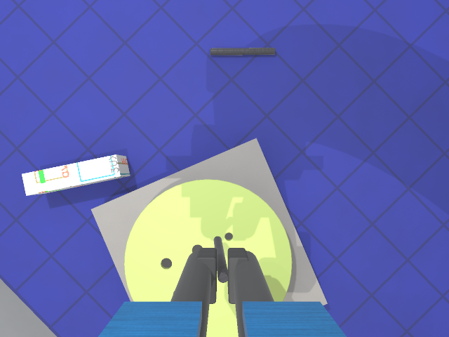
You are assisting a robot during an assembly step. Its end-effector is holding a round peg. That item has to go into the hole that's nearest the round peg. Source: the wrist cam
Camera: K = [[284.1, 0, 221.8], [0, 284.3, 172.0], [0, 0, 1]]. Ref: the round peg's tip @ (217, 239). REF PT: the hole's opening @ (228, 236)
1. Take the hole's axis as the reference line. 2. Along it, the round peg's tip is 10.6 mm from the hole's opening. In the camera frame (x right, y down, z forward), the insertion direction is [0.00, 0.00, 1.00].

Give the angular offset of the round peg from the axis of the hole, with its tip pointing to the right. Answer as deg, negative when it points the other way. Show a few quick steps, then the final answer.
Tip at (217, 239)
50 mm back along its center line: (222, 273)
If it were straight, that would be at (216, 263)
The difference has a component of 6.7 px to the right
At about 2.03 px/mm, that's 6.7 / 2.03 = 3.3 mm
Its back end leans asin(3.3 / 50) = 4° that way, so its tip points to the left
Answer: -4

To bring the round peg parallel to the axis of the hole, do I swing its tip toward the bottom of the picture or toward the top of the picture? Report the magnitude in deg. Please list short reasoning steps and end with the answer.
Tip at (217, 239)
50 mm back along its center line: (222, 273)
If it were straight, that would be at (216, 263)
The difference has a component of 10.0 px toward the bottom of the picture
At about 2.03 px/mm, that's 10.0 / 2.03 = 4.9 mm
Its back end leans asin(4.9 / 50) = 6° that way, so its tip points toward the top of the picture
Answer: 6° down

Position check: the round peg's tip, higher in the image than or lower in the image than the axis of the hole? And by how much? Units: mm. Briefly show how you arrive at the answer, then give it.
Tip at (217, 239), hole at (228, 236)
Gap along the axis ≈ 10.6 mm
Pushed straight in, it lands at (217, 236)
Its miss has a component of 0.5 px toward the top of the picture
Scale that way ≈ 1.42 px/mm
Offset = 0.5 / 1.42 = 0.4 mm
Answer: 0.4 mm higher

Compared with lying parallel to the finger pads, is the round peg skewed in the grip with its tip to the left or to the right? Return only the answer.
left
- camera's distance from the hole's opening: 20.6 cm
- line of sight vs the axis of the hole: 13°
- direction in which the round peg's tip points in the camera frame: [-0.07, -0.10, 0.99]
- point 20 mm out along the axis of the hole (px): (229, 243)
